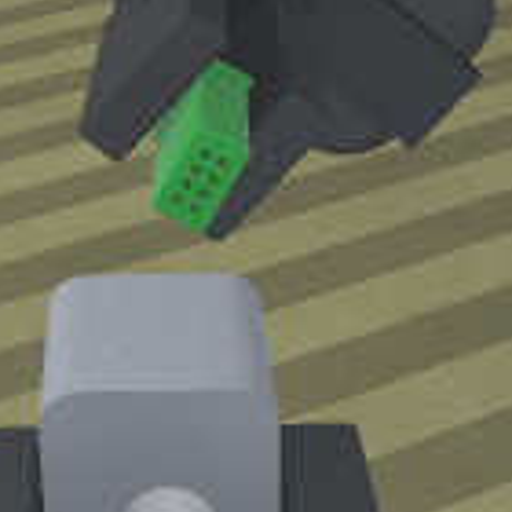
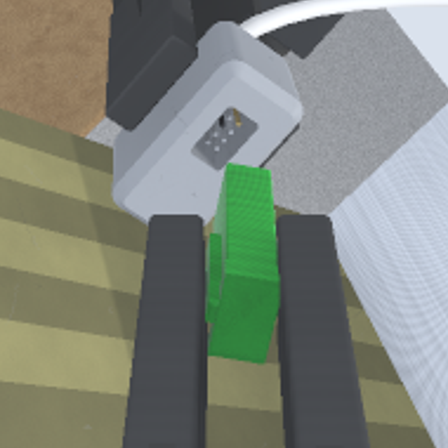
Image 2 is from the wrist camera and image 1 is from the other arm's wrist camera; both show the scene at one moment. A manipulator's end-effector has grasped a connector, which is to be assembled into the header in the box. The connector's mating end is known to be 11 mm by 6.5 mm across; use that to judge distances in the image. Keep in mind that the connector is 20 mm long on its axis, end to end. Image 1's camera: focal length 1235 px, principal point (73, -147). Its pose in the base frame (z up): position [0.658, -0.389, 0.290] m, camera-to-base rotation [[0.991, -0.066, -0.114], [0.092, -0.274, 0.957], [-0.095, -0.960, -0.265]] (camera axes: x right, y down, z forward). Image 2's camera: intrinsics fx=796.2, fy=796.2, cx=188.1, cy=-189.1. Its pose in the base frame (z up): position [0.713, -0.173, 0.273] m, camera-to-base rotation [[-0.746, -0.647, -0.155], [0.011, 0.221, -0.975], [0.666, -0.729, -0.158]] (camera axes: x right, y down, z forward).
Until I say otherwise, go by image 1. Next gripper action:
Tilt the connector's back end 3° left and 6° closer to the camera, pivoting on its leading end. Roll it 30° clockwise, as seen from its back end. Move the connector 5.0 mm left and 5.4 mm farther from the camera. Then slide it straight in.

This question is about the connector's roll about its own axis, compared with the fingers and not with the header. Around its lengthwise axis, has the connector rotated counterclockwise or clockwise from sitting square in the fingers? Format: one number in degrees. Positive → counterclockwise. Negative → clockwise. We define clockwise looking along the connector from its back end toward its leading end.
-12
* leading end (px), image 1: (200, 181)
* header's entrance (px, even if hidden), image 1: (163, 379)
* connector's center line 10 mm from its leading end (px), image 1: (200, 141)
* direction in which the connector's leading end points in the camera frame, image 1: [-0.11, 0.21, -0.97]
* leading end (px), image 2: (242, 196)
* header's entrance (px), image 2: (224, 138)
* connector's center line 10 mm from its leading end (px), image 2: (243, 252)
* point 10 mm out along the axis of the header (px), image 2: (231, 178)
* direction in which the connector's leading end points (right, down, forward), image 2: [0.04, -0.27, 0.96]
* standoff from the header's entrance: 23.3 mm
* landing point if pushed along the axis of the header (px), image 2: (223, 101)
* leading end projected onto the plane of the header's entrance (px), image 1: (215, 326)
